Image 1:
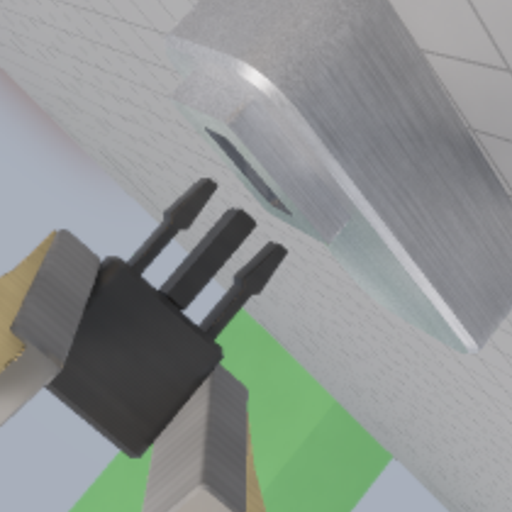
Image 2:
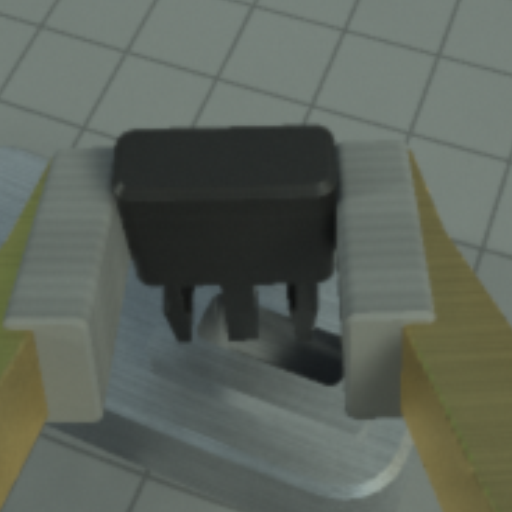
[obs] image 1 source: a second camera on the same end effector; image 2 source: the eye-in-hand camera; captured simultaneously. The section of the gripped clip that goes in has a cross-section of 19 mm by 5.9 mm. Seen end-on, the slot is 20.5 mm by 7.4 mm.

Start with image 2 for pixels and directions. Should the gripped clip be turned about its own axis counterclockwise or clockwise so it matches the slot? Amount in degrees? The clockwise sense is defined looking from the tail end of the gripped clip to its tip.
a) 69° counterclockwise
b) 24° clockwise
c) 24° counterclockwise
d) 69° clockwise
b

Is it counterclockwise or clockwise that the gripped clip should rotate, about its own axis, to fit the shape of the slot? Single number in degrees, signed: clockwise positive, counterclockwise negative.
+24

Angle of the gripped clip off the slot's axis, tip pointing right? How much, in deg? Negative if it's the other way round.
0

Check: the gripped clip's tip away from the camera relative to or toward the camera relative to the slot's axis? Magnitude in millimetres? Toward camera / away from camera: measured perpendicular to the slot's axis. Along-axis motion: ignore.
away, 0.5 mm

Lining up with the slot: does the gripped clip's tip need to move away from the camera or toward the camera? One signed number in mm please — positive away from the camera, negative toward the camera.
-0.5

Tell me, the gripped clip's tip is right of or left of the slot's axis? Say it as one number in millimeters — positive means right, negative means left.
-3.8

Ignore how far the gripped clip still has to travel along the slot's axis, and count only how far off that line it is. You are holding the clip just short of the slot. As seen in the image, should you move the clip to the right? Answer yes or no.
Yes
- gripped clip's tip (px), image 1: [244, 214]
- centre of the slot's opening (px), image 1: [249, 173]
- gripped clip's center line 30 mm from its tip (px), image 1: [115, 365]
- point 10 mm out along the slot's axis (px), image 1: [207, 221]
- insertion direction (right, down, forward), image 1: [0.64, -0.74, 0.20]
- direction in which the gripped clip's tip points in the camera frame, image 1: [0.64, -0.74, 0.21]
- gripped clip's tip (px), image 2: [244, 321]
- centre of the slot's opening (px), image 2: [275, 339]
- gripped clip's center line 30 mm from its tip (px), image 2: [228, 200]
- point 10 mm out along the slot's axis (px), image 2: [272, 305]
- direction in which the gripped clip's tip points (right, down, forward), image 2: [0.04, 0.67, 0.74]
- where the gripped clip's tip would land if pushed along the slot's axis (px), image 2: [246, 338]
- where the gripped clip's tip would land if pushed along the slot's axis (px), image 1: [266, 189]

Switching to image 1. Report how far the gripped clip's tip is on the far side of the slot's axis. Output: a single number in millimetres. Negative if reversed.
+1.1

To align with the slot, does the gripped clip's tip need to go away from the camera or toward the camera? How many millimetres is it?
toward, 1.1 mm
